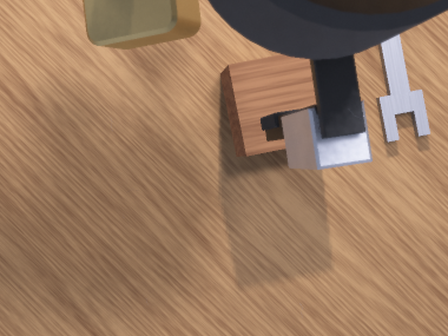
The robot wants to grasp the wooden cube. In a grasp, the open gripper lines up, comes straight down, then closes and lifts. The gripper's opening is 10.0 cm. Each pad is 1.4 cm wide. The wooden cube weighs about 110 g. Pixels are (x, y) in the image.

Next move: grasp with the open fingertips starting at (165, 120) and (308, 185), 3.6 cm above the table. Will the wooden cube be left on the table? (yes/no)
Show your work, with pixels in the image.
Way in: clear.
The fingers overlap it by 2.1 cm from their tips.
They meet a corner or a slope.
That's too steep for friction to hold.
Answer: yes
